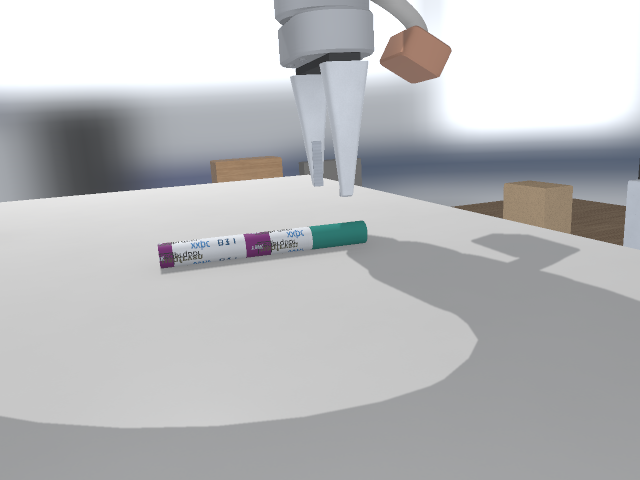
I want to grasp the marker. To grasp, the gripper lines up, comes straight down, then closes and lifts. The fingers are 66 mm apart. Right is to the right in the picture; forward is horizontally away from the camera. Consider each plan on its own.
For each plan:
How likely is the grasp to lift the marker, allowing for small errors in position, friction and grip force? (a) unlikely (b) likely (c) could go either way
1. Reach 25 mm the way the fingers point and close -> a
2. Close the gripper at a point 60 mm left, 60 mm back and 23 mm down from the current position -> c
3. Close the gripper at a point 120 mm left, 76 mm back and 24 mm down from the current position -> a
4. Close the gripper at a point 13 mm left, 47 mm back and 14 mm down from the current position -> a
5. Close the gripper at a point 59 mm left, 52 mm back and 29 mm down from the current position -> b
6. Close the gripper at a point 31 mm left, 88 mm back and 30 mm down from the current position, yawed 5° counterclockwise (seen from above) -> a
